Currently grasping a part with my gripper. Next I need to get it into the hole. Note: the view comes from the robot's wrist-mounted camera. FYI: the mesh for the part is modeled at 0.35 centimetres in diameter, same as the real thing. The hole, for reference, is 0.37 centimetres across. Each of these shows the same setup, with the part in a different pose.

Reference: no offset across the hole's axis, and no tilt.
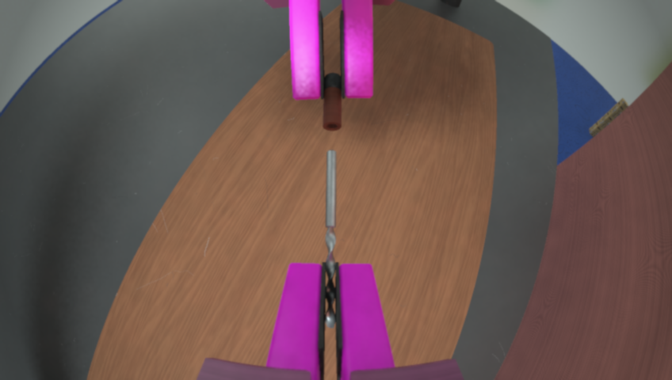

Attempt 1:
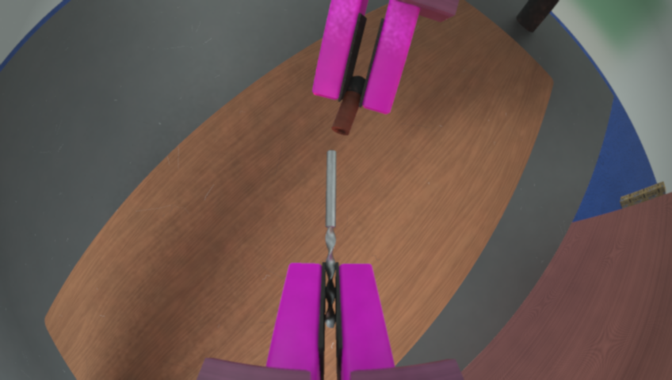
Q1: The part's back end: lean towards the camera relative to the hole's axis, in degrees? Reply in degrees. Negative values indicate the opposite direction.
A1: +10
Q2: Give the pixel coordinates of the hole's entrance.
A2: [340, 131]
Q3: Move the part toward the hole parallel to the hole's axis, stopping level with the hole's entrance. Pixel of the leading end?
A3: [340, 128]
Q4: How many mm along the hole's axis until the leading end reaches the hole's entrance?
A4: 9.0 mm

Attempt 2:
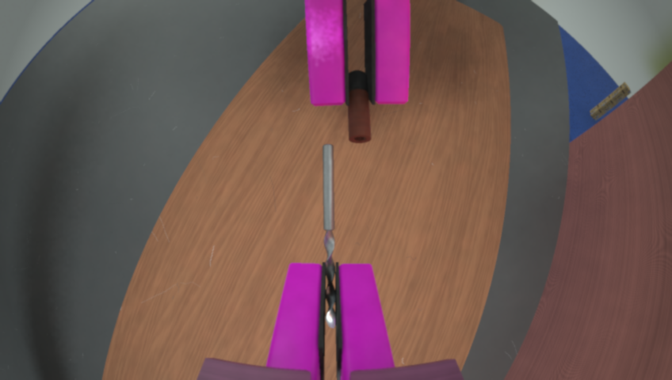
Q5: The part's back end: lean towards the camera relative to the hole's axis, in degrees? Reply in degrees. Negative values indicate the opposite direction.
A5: -7
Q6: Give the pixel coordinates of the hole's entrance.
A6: [360, 139]
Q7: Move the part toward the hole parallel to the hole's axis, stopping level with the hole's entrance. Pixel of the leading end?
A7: [328, 144]
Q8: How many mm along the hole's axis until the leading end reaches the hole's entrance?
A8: 0.3 mm

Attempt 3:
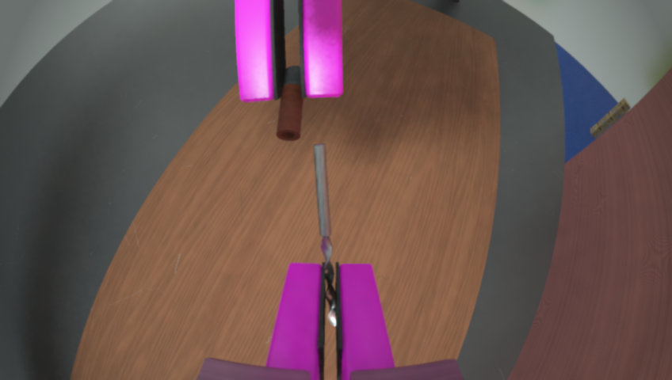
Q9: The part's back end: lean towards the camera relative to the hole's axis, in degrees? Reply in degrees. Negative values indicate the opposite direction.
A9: -23
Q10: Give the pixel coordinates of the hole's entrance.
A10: [288, 135]
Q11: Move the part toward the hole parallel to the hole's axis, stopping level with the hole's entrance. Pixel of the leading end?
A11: [319, 138]
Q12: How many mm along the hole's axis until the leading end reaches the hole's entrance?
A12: 1.7 mm
